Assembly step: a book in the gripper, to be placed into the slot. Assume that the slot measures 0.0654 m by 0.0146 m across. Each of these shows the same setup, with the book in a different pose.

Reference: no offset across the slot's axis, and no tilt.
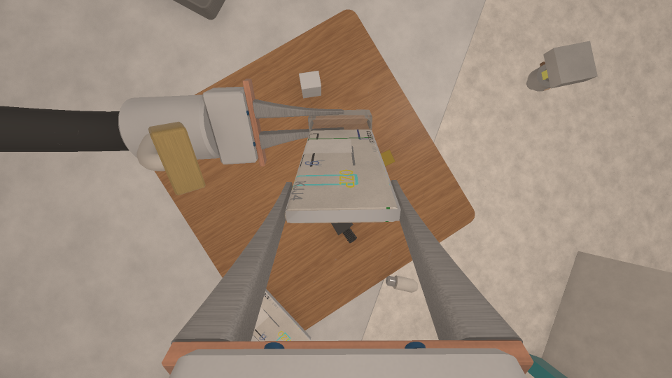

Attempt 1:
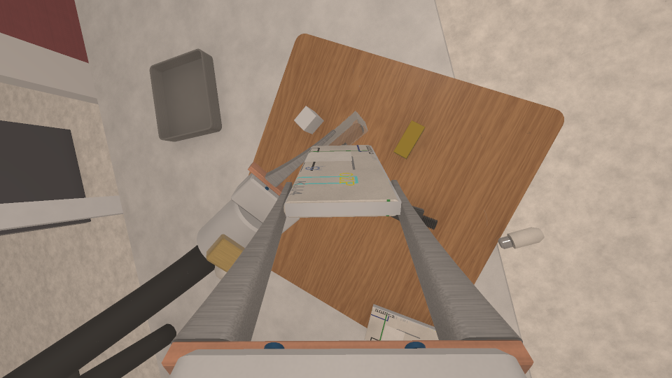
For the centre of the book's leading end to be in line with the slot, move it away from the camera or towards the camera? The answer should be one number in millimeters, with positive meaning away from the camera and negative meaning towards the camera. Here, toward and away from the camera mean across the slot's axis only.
2.5

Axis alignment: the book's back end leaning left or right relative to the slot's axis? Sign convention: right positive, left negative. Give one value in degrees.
0

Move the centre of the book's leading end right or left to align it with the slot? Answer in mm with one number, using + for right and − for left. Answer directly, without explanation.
-2.8

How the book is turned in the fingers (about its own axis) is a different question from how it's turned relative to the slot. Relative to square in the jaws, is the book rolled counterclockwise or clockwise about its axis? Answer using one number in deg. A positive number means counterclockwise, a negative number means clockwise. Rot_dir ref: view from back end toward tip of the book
0
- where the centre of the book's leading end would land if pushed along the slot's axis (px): [340, 143]

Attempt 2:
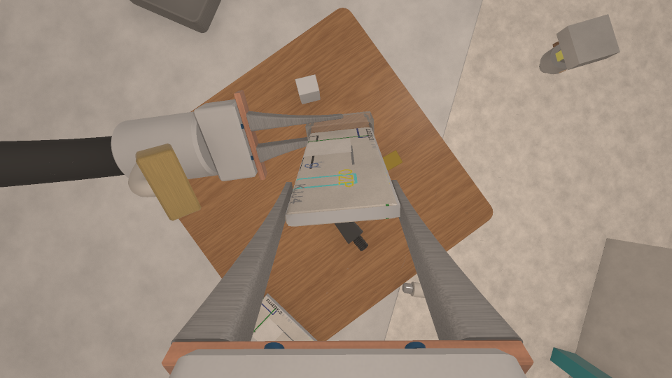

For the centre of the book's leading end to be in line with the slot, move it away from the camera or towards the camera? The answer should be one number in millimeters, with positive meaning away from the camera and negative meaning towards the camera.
0.0

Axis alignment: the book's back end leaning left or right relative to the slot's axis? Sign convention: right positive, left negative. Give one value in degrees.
0

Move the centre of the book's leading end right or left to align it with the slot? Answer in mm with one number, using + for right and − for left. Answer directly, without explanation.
-0.2

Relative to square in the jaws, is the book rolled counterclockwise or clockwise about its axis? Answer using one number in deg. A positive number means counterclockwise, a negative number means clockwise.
5
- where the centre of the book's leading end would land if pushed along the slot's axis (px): [340, 131]
